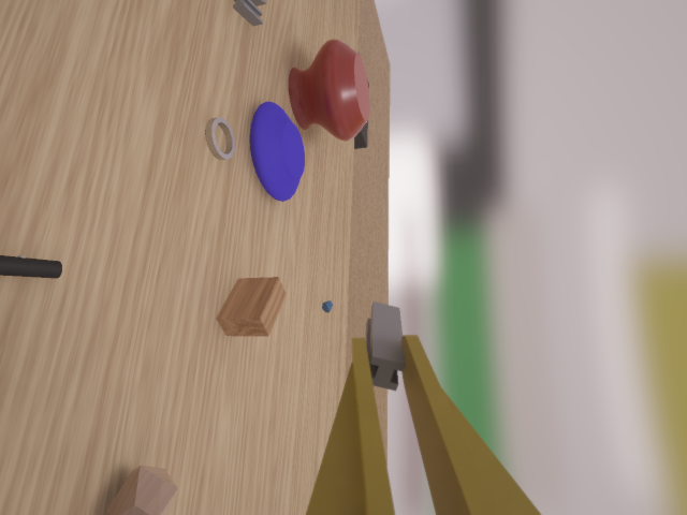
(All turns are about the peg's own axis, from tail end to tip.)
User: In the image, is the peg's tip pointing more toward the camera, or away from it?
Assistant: away
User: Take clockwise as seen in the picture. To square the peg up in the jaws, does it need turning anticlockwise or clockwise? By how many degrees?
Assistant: anticlockwise, 15°
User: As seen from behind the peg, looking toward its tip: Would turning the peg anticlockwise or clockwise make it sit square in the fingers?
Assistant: anticlockwise
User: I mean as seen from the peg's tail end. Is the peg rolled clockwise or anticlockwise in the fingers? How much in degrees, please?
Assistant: clockwise, 15°
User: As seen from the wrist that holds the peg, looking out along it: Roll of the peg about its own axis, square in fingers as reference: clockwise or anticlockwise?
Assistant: clockwise
